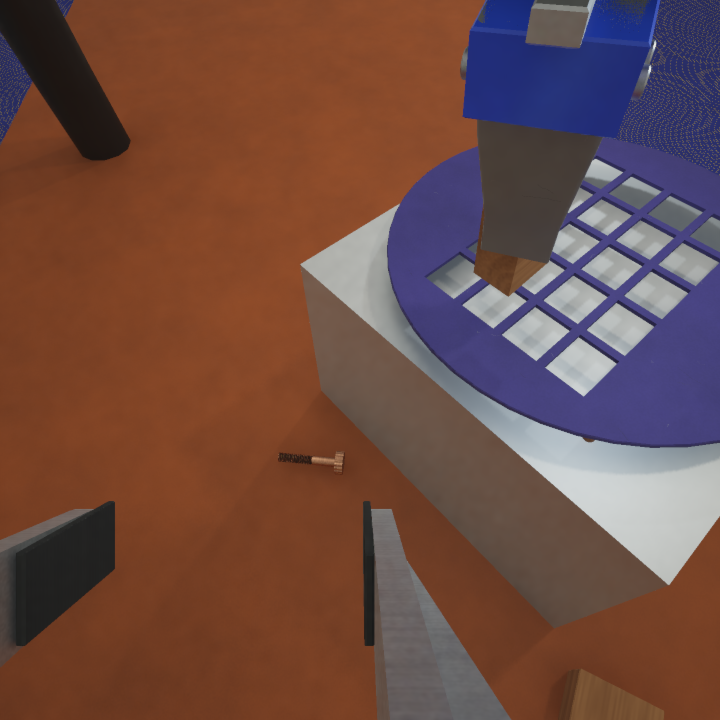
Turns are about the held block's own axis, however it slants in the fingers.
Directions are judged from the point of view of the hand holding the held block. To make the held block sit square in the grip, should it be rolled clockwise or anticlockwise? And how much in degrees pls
27 degrees anticlockwise

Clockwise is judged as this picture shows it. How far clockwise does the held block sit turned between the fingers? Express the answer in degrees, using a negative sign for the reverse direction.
27

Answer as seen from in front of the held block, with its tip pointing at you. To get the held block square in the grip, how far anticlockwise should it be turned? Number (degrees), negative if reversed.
-27
